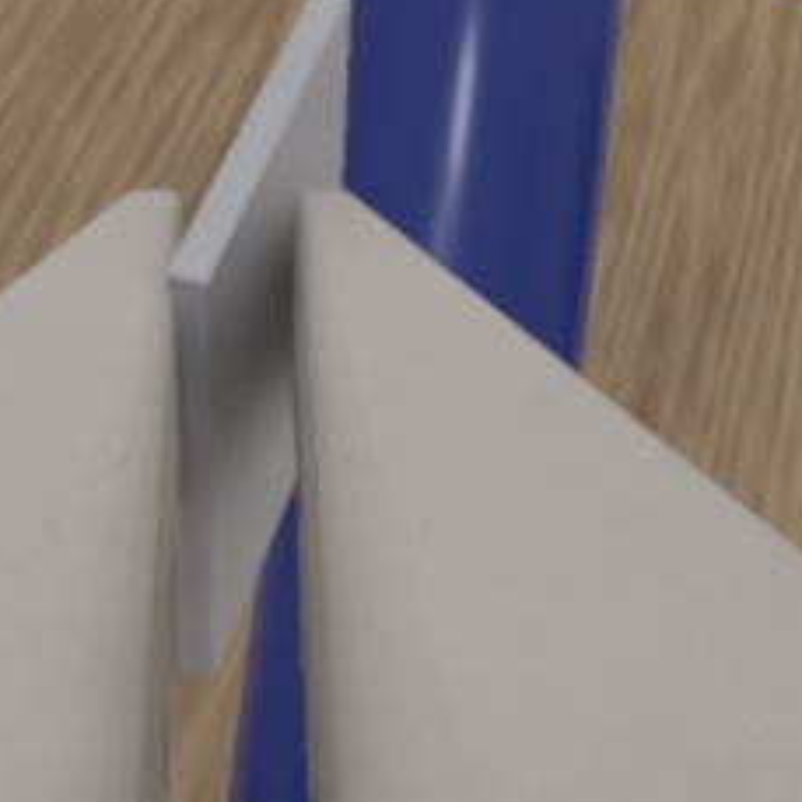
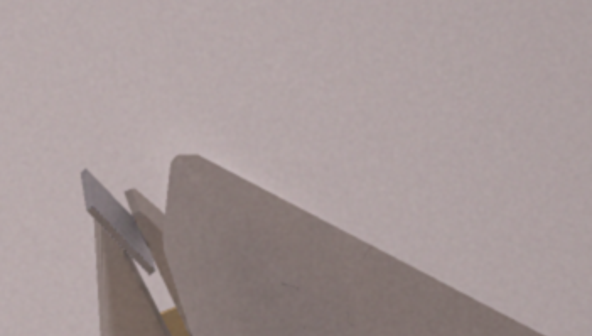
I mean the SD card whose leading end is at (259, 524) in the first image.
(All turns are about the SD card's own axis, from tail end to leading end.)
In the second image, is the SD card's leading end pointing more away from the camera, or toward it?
toward

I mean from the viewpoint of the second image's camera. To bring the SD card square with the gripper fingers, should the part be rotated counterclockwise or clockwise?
clockwise
